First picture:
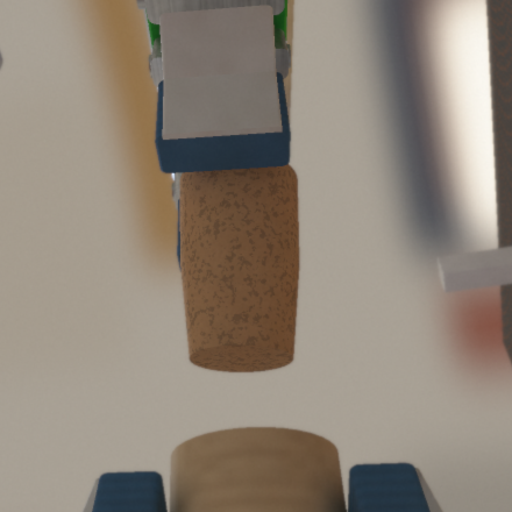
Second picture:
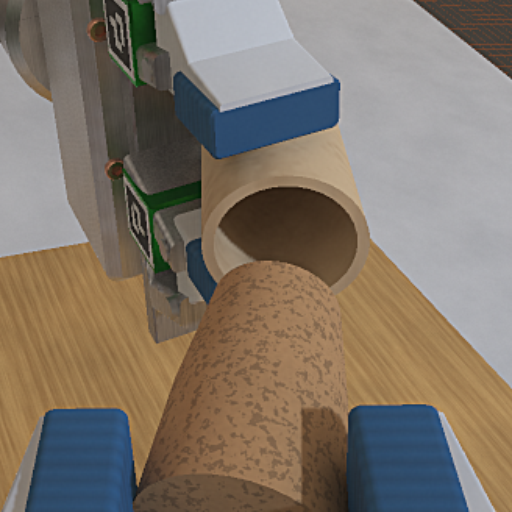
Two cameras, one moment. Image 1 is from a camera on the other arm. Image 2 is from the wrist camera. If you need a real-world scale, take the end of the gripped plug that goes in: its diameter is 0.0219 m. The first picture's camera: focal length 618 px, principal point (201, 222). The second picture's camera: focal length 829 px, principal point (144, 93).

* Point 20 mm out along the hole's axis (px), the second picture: (298, 337)
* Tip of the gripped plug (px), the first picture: (241, 359)
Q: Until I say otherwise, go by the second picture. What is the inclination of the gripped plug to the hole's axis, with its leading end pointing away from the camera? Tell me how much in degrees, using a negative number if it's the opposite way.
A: -1
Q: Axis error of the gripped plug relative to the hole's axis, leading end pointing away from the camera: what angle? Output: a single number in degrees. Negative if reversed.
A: -1
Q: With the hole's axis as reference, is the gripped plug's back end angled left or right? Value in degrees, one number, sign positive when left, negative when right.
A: 12
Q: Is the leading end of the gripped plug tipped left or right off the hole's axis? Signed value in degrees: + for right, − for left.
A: 12
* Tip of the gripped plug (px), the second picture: (276, 309)
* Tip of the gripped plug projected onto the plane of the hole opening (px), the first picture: (245, 452)
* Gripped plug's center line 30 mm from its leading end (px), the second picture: (242, 503)
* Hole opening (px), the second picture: (285, 245)
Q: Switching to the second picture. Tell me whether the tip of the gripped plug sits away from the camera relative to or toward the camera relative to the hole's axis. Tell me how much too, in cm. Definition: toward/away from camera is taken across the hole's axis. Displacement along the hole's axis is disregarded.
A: Toward, 0.1 cm
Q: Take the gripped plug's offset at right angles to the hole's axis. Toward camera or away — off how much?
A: 1 mm toward the camera.
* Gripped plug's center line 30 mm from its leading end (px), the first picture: (238, 206)
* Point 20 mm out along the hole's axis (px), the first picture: (247, 344)
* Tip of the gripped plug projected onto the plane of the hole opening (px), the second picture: (268, 240)
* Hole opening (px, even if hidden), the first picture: (253, 458)
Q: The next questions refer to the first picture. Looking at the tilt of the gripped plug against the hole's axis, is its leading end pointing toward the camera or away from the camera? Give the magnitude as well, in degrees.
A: Away, 12°
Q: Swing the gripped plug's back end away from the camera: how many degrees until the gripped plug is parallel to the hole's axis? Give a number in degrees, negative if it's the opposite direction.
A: 12
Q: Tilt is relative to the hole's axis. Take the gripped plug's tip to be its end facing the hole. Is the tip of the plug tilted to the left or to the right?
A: The tip is tilted to the left.
